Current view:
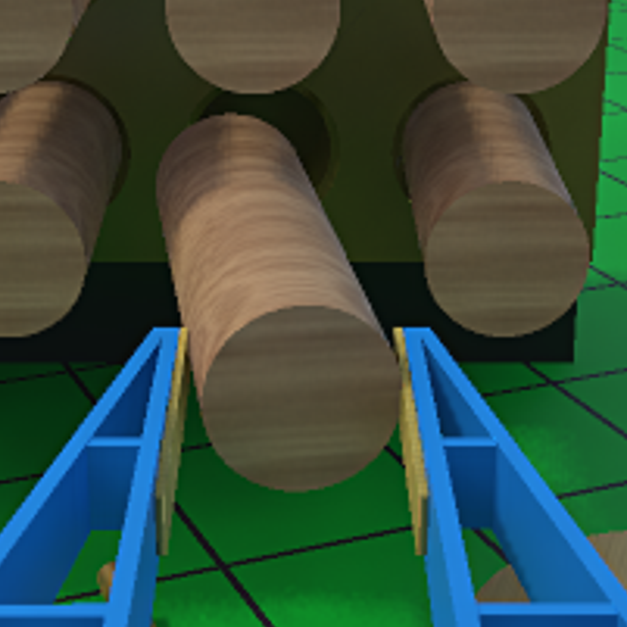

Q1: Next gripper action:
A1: Swing the held object's rear end 8 deg left, pivoting on its tip. Shift the held object 3.7 mm right and 0.5 mm farther from the camera. Then guide it straight in.

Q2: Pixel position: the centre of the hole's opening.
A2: [261, 151]

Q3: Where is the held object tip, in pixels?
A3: [230, 186]

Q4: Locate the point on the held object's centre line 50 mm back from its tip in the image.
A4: [279, 332]

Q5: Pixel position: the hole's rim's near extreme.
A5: [267, 83]

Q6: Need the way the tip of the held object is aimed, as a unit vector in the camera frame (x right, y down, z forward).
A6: [-0.14, -0.39, 0.91]

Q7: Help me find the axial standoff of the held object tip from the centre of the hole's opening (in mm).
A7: 18.8 mm

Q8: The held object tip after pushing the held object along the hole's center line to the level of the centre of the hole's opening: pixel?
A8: [234, 145]

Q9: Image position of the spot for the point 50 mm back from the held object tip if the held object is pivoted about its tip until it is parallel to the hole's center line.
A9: [214, 334]

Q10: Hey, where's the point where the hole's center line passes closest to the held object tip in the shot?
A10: [259, 193]
